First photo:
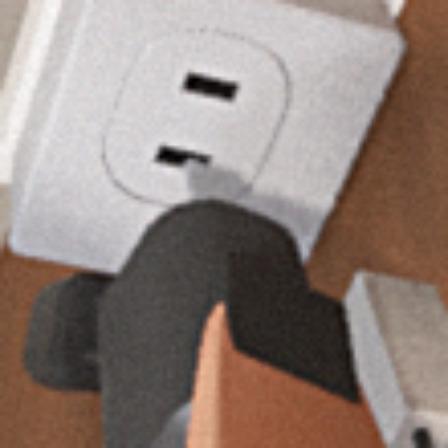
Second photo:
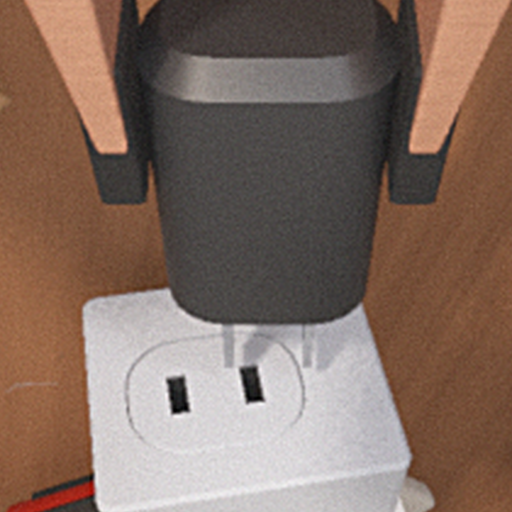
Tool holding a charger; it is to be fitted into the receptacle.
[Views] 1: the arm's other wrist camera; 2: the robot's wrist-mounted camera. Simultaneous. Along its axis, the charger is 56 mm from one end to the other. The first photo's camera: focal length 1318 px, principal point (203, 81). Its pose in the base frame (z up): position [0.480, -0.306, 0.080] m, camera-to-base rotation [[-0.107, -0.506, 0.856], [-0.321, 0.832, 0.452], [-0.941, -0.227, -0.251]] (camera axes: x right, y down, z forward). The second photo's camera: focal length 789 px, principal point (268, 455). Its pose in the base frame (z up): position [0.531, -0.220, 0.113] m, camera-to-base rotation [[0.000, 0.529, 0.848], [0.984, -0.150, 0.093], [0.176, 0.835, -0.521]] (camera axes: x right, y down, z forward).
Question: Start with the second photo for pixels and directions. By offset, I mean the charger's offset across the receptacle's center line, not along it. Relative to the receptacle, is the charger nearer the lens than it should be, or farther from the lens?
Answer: Farther
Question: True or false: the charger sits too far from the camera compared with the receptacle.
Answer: True
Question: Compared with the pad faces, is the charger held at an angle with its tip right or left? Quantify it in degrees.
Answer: 0°
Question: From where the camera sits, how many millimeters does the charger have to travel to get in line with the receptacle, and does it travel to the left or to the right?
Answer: 9.2 mm, to the left
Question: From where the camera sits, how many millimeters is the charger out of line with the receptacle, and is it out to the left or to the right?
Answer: 9.2 mm, to the right
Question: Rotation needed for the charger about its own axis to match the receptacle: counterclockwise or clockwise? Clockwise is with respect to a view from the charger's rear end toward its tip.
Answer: counterclockwise
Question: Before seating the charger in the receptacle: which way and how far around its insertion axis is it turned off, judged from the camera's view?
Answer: clockwise 10°
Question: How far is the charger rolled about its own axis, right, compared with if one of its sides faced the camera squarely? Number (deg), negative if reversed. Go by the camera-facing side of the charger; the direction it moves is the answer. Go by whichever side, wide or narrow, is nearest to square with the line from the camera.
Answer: 0
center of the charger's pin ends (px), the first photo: (184, 201)
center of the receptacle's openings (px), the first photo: (196, 123)
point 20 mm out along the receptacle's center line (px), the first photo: (212, 204)
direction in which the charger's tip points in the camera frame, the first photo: [-0.11, -0.51, 0.86]
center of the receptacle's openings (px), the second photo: (215, 389)
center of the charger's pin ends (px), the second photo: (268, 355)
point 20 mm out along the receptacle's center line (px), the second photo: (207, 308)
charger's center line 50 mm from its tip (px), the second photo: (268, 70)
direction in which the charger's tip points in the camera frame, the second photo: [0.00, 0.53, 0.85]
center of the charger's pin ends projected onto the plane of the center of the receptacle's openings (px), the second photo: (268, 378)
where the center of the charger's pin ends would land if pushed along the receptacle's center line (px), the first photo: (180, 176)
